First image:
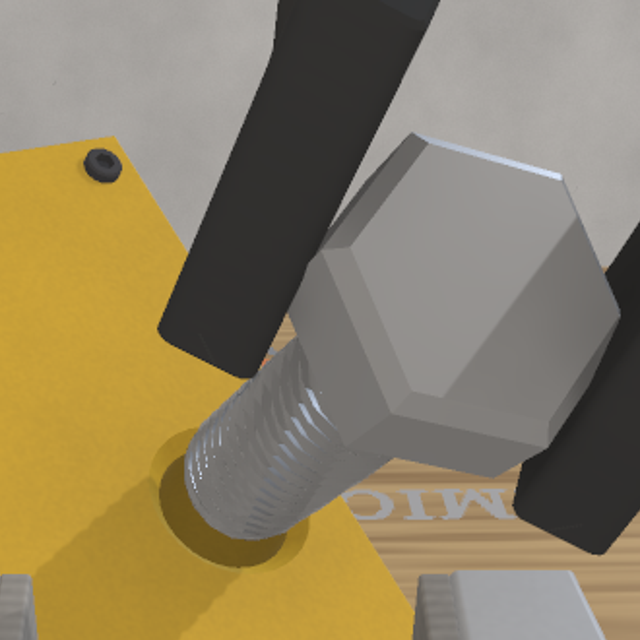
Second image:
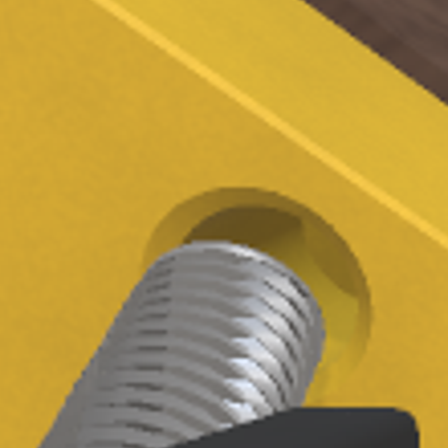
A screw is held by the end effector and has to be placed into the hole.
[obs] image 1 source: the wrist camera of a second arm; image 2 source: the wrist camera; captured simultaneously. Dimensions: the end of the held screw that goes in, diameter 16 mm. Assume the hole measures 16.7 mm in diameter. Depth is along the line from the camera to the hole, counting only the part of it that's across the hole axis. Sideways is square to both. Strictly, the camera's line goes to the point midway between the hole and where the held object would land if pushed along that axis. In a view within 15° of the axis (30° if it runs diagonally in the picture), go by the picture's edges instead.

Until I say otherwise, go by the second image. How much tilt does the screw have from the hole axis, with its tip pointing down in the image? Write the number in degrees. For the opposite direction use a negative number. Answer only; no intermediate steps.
-18.1
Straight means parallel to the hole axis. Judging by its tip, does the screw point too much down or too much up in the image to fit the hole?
up
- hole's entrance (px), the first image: (230, 498)
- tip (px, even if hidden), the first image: (245, 476)
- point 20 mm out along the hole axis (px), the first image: (300, 398)
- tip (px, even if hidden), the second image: (233, 315)
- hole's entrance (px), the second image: (256, 300)
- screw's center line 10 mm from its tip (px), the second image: (202, 378)
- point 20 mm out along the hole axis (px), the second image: (154, 357)
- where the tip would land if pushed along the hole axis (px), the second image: (256, 303)
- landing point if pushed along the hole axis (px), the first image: (229, 499)
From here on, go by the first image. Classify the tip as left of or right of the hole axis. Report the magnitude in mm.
0 mm
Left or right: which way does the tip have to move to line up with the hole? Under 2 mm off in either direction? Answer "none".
none
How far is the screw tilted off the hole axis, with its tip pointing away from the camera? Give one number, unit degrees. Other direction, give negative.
17.1
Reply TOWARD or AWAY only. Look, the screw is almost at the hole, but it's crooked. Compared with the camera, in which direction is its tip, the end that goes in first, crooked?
AWAY
